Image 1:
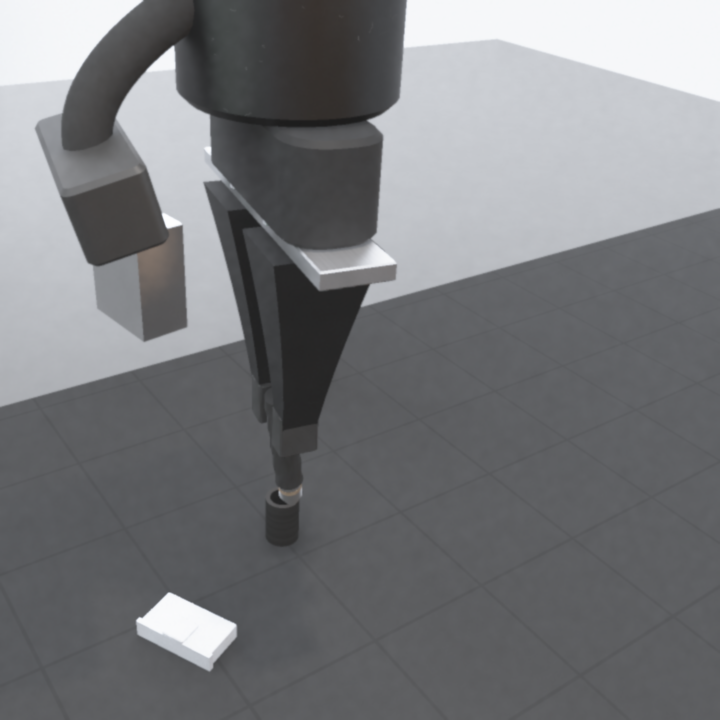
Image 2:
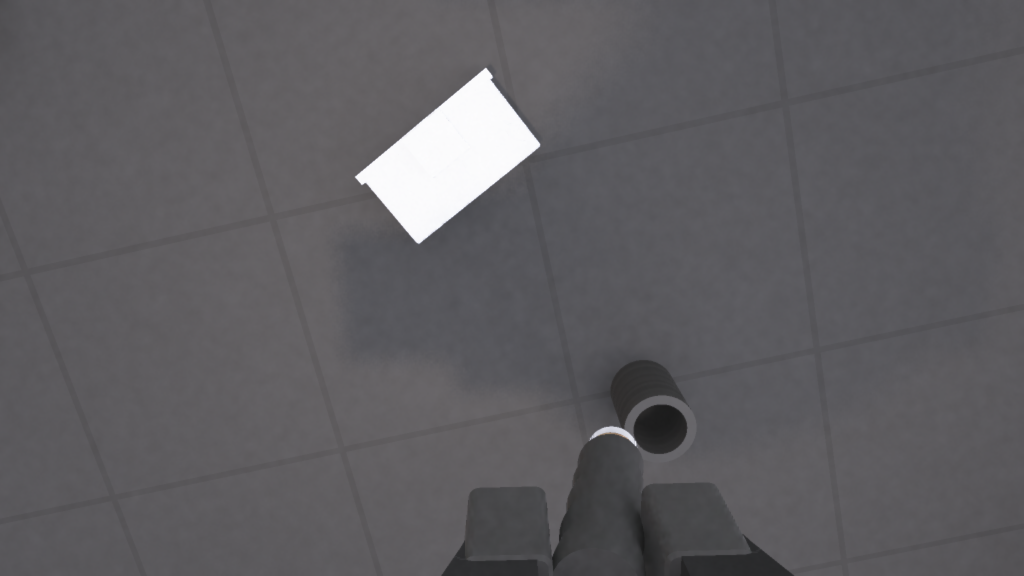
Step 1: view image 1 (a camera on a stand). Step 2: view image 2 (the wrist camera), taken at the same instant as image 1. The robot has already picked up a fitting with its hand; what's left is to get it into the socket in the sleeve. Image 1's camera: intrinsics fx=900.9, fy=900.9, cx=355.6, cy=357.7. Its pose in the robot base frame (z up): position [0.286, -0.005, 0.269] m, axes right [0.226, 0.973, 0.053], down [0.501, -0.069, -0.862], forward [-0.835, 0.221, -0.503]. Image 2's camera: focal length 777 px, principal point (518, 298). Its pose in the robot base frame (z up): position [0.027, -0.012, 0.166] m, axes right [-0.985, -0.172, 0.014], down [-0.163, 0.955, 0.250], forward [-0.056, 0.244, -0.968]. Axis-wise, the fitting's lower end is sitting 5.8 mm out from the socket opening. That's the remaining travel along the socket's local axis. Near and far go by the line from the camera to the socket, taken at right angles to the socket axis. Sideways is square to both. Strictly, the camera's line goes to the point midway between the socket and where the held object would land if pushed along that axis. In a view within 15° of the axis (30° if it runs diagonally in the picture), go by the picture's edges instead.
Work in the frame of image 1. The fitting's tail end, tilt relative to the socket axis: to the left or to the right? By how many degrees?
left, 5 degrees
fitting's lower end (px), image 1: (291, 500)
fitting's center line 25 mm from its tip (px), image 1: (286, 461)
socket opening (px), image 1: (282, 496)
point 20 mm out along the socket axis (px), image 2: (682, 476)
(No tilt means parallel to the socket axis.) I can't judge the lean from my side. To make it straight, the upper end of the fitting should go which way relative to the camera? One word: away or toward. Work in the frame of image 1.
away
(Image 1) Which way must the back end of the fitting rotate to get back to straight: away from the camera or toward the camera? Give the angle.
Away from the camera, 12°
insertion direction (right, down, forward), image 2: [-0.01, -0.25, 0.97]
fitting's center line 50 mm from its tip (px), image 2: (600, 550)
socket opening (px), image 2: (660, 429)
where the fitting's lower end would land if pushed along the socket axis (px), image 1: (291, 511)
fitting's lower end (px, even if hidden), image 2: (613, 444)
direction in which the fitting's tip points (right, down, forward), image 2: [0.15, -0.09, 0.98]
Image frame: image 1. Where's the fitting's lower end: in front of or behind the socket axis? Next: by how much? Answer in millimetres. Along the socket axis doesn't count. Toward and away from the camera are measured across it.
in front, 9.5 mm
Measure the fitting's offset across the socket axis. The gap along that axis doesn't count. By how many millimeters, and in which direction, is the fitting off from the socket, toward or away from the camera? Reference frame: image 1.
9.5 mm toward the camera
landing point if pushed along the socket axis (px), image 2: (609, 431)
